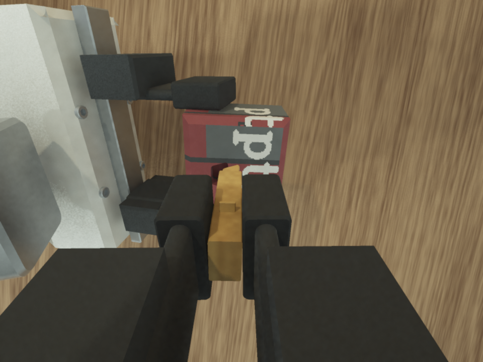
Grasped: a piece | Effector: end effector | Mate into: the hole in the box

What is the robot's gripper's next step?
Shift the piece 3.9 mm to the left and 2.8 mm further from the camera. Then guide it straight in.
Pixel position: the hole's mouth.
(219,175)
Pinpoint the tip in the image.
(230,177)
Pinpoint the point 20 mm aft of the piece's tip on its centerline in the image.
(228,212)
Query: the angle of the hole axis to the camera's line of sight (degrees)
27
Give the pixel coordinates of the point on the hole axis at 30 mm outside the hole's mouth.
(210,229)
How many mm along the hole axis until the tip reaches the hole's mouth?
6.0 mm
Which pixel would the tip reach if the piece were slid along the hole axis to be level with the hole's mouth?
(231,169)
